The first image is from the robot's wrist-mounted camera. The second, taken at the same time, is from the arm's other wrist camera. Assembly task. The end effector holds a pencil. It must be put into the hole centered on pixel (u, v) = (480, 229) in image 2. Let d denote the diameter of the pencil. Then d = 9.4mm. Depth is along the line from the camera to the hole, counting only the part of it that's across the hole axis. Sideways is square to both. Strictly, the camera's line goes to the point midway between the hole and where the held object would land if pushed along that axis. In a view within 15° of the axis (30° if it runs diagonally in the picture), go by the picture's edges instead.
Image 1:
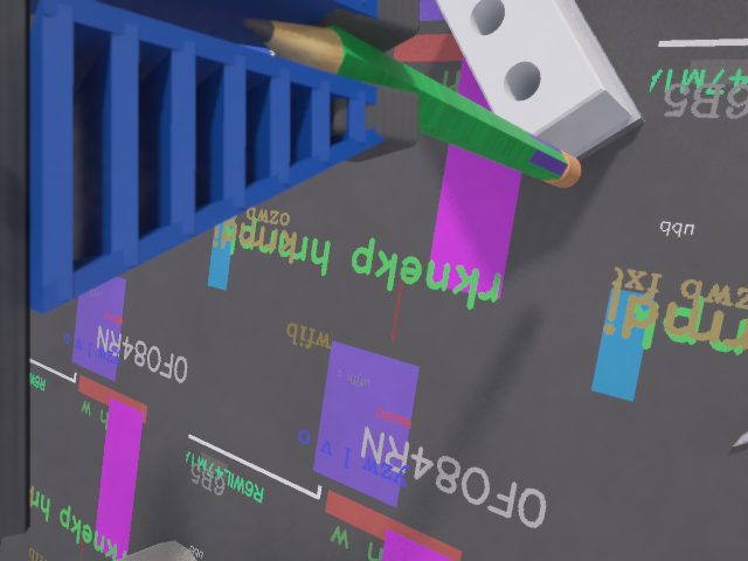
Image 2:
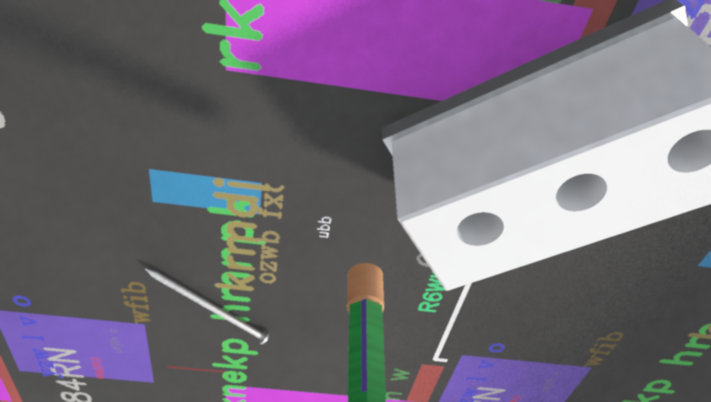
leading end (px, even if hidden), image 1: [566, 172]
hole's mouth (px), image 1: [521, 81]
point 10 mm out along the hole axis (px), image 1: [509, 72]
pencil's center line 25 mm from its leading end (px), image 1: [535, 158]
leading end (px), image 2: [365, 272]
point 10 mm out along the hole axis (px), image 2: [487, 258]
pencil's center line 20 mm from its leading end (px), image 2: [365, 334]
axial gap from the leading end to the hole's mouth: 1.3 mm
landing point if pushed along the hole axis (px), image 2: [365, 268]
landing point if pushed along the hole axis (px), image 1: [567, 172]
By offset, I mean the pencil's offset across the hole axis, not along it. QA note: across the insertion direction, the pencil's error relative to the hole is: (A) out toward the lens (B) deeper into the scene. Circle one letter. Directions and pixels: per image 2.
B
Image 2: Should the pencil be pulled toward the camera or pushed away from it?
pulled
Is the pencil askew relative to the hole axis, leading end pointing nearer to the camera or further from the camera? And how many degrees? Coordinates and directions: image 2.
0 deg
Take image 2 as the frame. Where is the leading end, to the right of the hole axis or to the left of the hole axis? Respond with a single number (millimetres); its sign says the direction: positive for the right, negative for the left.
-30.7
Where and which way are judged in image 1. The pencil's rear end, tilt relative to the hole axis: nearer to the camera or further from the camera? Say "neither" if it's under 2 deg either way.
neither
